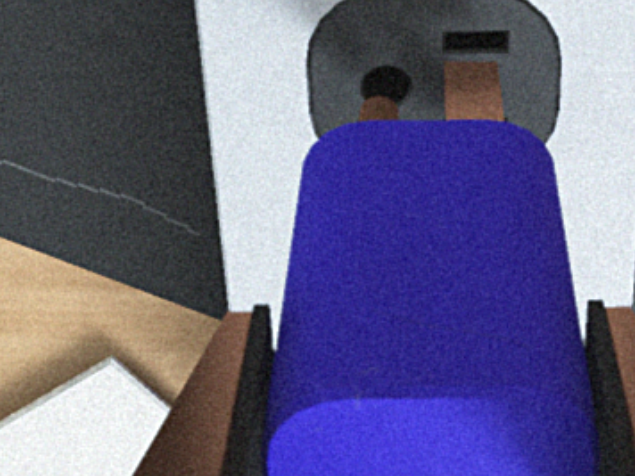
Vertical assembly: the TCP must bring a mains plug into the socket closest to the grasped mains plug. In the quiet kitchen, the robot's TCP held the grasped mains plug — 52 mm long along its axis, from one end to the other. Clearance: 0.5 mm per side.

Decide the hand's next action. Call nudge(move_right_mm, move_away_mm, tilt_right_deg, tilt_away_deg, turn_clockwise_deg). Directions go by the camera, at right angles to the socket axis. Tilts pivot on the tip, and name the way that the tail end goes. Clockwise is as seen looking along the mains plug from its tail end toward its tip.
nudge(0.8, -0.8, 0, 0, 0)
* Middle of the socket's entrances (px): (433, 86)
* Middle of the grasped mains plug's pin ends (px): (428, 109)
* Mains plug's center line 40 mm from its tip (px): (430, 377)
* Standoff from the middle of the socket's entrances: 3.5 mm
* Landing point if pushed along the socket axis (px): (427, 92)
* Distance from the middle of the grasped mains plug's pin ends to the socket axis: 1.1 mm
